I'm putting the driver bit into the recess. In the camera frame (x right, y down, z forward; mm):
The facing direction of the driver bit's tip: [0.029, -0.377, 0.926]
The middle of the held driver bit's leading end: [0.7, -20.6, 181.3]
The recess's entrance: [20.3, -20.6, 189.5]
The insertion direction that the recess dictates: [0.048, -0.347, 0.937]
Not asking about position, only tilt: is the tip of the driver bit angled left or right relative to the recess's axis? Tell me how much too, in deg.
Left, 1 deg
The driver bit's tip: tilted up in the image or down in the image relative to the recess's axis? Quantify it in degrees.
Up, 2 deg
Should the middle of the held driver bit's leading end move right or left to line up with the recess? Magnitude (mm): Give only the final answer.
Right, 19.2 mm
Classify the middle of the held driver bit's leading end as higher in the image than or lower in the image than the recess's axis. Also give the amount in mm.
Higher, 2.8 mm
